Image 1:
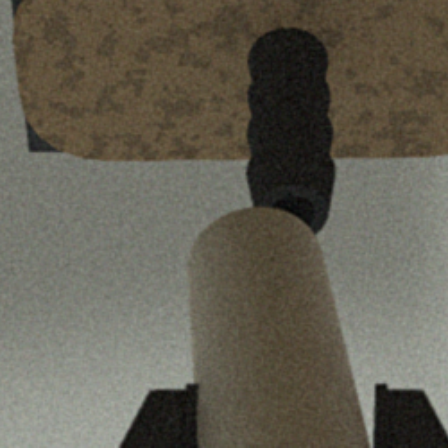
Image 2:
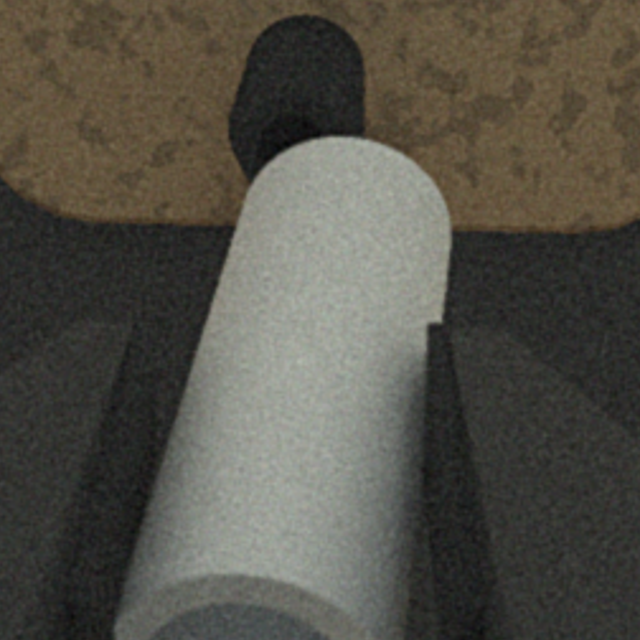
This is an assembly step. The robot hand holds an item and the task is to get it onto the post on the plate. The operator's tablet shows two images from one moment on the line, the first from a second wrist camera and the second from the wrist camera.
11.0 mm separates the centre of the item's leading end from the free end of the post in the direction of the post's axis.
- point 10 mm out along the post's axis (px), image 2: (288, 184)
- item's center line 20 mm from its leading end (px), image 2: (310, 396)
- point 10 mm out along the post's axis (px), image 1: (293, 280)
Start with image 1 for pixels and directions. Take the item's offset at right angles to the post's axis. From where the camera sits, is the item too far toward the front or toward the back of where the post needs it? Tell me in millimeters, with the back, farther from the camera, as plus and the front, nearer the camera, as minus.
-2.8 mm
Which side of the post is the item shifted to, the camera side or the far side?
The camera side, 2.8 mm.
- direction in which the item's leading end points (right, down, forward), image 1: [-0.10, -0.28, 0.95]
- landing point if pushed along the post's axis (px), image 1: (255, 194)
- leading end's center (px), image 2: (346, 229)
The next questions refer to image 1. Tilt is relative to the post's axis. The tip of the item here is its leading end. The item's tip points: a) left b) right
a
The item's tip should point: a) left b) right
b
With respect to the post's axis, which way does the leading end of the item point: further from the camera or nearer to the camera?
further
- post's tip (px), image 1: (292, 213)
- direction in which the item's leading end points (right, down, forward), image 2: [0.11, -0.45, 0.89]
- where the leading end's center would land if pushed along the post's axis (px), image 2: (347, 188)
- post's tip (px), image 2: (293, 149)
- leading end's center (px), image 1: (255, 267)
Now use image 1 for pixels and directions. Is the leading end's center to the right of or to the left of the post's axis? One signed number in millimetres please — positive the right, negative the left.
-3.9
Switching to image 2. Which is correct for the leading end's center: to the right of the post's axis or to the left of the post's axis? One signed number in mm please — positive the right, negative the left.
3.8
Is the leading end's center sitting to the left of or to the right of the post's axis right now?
right
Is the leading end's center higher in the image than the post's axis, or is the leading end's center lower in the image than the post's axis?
lower
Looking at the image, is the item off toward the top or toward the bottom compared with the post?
It's off toward the bottom of the image.
